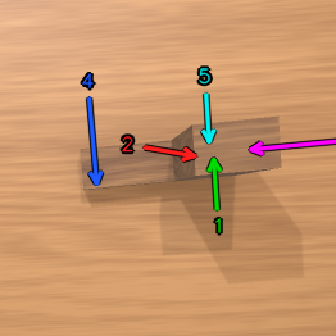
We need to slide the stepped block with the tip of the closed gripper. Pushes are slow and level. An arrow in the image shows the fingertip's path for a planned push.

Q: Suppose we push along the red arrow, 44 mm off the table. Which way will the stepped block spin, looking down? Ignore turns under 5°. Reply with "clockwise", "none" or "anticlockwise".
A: none
